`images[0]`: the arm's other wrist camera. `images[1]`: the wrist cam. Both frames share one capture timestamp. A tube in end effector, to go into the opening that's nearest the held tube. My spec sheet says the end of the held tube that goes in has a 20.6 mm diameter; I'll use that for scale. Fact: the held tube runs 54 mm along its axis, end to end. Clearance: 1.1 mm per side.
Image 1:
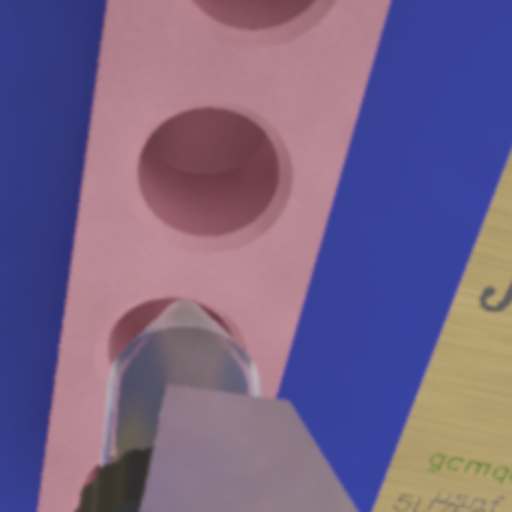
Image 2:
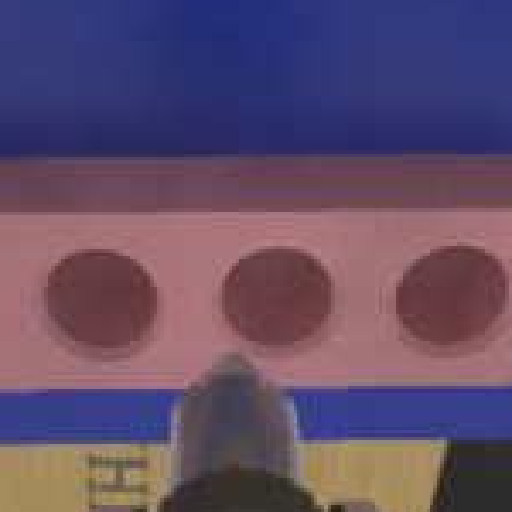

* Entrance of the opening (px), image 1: (208, 180)
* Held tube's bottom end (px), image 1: (184, 314)
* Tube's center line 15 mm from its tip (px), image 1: (183, 374)
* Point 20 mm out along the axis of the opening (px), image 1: (211, 245)
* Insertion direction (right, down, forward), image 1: [-0.01, -0.65, 0.76]
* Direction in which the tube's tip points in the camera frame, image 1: [0.00, -0.63, 0.77]
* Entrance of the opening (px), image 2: (277, 303)
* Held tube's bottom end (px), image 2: (231, 363)
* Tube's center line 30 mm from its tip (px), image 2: (235, 469)
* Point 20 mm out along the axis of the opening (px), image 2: (282, 358)
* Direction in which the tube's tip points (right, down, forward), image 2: [-0.03, -0.64, 0.77]
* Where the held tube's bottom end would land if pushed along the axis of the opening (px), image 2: (230, 293)
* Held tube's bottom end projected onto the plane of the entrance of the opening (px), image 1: (184, 228)
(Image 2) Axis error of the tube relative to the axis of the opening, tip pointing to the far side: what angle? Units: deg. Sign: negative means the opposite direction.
0
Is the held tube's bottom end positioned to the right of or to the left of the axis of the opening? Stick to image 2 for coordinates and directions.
Left
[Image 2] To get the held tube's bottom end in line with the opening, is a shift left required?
No
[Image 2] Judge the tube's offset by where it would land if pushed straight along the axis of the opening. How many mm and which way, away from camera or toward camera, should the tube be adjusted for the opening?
3 mm away from the camera.
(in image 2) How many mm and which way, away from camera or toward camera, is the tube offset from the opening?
3 mm toward the camera.
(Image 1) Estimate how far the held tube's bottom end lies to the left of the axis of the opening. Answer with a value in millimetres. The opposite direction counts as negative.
4
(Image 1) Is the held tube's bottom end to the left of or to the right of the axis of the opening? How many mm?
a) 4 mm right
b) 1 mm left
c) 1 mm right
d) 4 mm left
d
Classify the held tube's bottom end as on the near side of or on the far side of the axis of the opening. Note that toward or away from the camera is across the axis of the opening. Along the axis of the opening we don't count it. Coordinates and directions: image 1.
Far side
